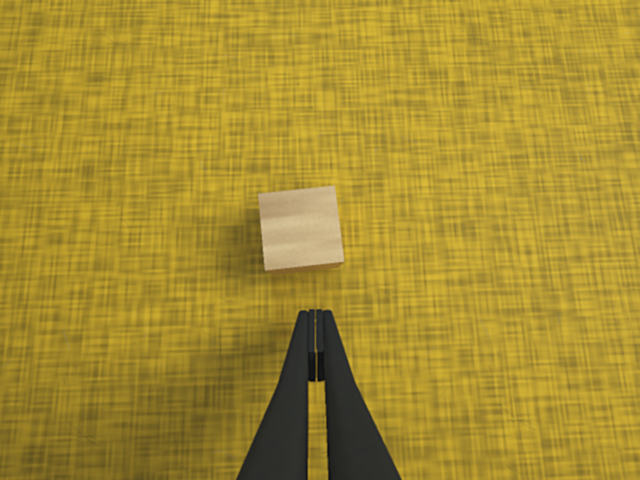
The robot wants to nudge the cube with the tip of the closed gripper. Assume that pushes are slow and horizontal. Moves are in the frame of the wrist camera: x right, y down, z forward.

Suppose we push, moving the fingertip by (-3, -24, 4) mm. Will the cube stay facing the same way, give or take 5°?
Yes

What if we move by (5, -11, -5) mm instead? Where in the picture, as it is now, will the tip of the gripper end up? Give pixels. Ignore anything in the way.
(329, 295)
